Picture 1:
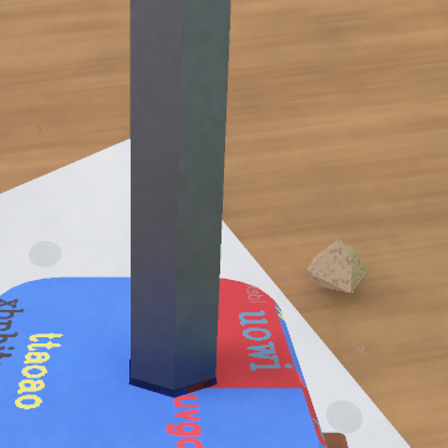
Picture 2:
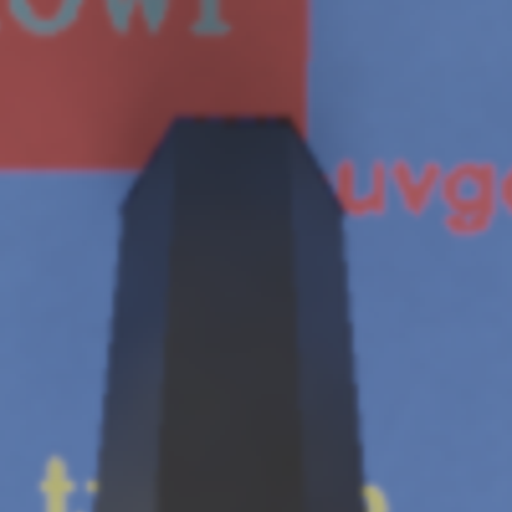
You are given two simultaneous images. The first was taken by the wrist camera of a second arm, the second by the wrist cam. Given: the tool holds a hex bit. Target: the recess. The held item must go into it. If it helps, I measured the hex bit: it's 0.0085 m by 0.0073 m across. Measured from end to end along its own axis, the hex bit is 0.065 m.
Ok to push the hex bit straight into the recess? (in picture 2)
Yes. It's lined up and straight, so push it straight in.
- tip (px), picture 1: (172, 370)
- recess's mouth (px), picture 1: (172, 371)
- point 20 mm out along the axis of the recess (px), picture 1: (176, 154)
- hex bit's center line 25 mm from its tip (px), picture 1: (177, 90)
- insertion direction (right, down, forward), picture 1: [0.00, 0.92, 0.40]
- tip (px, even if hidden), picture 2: (232, 212)
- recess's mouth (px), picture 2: (232, 210)
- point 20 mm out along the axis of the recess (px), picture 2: (230, 402)
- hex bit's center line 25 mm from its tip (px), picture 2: (230, 461)
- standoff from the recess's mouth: 0.2 mm
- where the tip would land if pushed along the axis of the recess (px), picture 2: (232, 210)
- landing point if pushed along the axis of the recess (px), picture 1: (172, 371)
